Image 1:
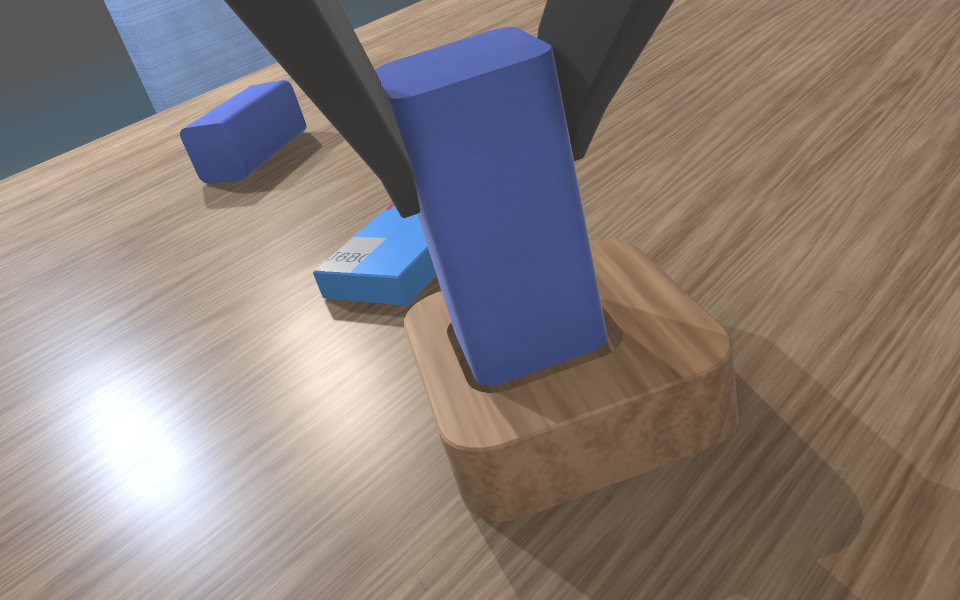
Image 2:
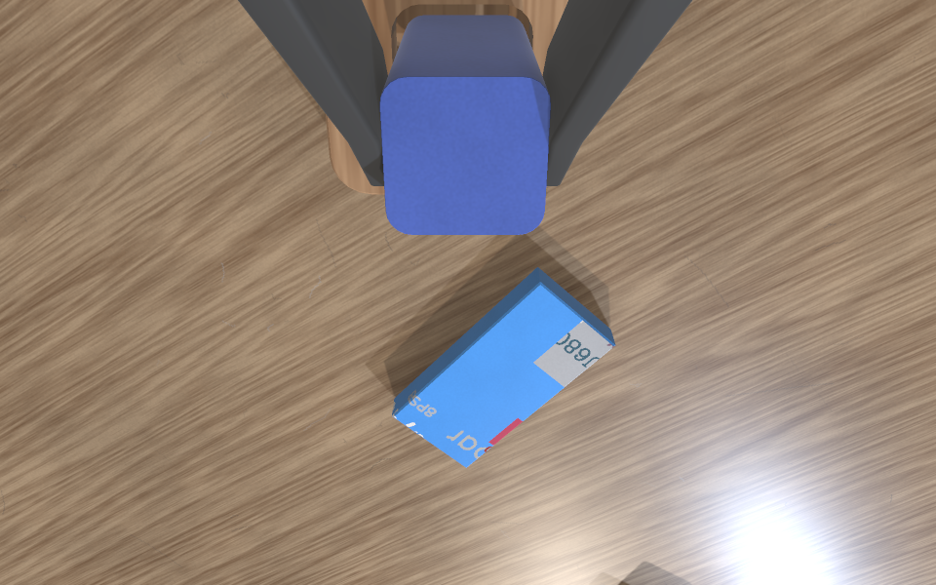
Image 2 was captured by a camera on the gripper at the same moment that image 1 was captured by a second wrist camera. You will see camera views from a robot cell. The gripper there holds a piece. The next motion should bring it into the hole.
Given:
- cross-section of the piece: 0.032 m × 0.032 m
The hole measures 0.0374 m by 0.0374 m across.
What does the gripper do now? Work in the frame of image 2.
It's lined up and straight, so guide it straight in.
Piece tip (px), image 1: (527, 332)
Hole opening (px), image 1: (530, 331)
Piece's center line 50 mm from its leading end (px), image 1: (477, 137)
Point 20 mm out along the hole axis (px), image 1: (512, 260)
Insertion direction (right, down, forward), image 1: [0.23, 0.83, 0.50]
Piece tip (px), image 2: (465, 77)
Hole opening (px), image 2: (462, 77)
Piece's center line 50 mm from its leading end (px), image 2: (465, 134)
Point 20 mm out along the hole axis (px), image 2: (461, 97)
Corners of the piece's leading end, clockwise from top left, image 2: (403, 15), (526, 15), (522, 134), (408, 134)
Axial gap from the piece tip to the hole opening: 0.2 mm
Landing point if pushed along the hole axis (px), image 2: (465, 77)
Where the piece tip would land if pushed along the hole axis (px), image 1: (527, 333)
